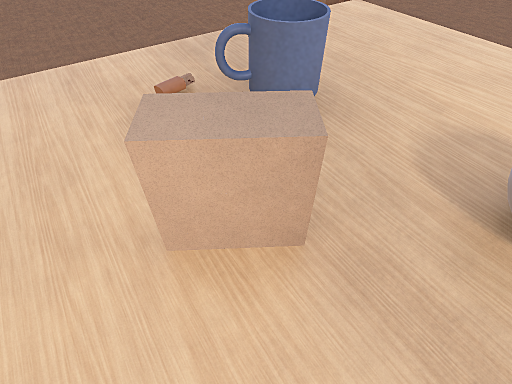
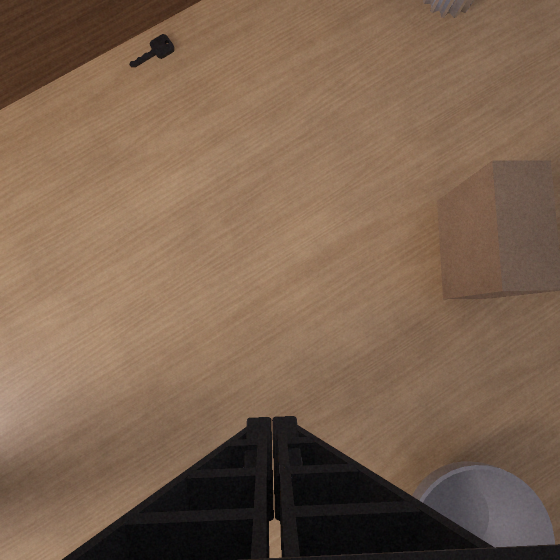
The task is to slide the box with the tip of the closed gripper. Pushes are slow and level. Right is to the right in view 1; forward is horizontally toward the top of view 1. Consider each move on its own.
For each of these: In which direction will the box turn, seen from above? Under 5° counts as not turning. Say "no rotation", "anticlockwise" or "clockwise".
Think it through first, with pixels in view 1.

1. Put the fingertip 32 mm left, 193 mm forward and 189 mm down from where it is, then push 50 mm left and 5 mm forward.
Center of mass: [232, 178]
Path: [346, 146] to [266, 141]
Looking along the push, its line passes 26 mm right of the center of mass.
Pushing on the right turns it counterclockwise.
Answer: anticlockwise

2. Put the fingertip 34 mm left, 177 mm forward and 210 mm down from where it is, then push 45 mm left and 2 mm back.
Center of mass: [232, 178]
Path: [340, 188] to [270, 190]
Looking along the push, its line passes 1 mm left of the center of mass.
That leaves almost no lever to turn it.
Answer: no rotation

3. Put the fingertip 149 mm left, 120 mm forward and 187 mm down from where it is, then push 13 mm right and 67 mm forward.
Center of mass: [232, 178]
Path: [123, 241] to [177, 149]
Looking along the push, its line passes 36 mm left of the center of mass.
Pushing on the left turns it clockwise.
Answer: clockwise

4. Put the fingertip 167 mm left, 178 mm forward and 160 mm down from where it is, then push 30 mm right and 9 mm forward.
Center of mass: [232, 178]
Path: [107, 119] to [168, 110]
Looking along the push, its line passes 22 mm left of the center of mass.
Pushing on the left turns it clockwise.
Answer: clockwise
